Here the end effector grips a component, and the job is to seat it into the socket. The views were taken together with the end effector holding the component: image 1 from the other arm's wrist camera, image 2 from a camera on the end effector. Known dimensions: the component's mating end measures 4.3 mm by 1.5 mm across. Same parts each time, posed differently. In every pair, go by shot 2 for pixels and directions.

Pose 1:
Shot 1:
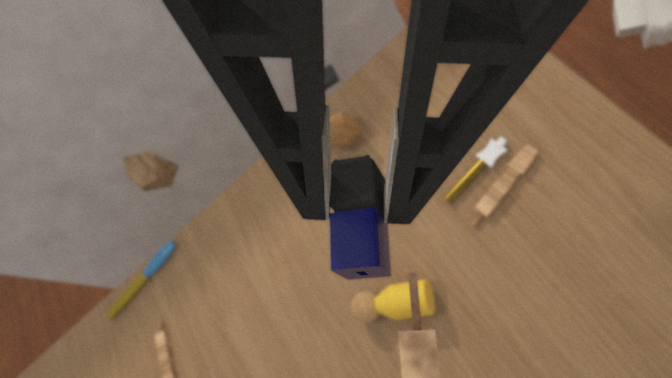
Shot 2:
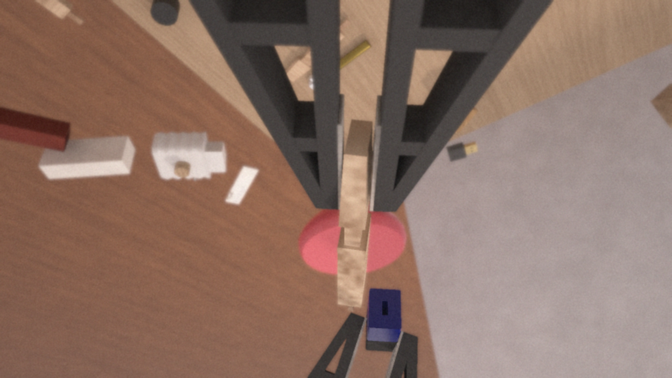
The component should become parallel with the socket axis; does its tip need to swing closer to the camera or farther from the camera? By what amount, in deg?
farther, 4°
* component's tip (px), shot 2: (351, 304)

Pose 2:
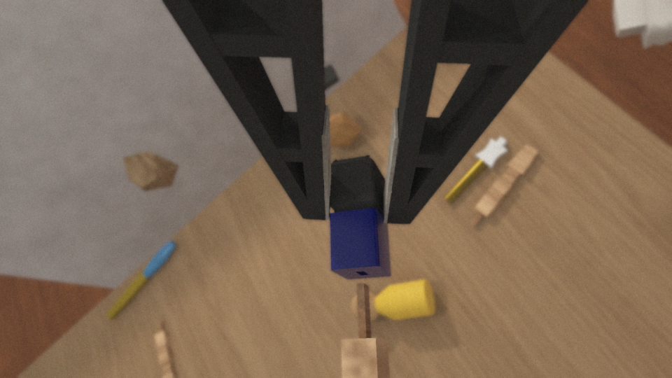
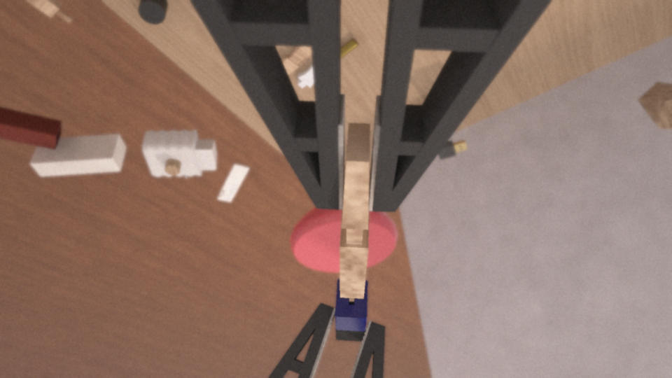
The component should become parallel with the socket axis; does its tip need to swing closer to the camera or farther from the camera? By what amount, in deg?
0°
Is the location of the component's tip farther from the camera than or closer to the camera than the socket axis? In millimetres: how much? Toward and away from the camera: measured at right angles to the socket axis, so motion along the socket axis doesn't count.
0.0 mm
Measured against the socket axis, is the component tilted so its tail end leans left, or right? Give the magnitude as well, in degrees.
0°
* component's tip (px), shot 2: (351, 295)
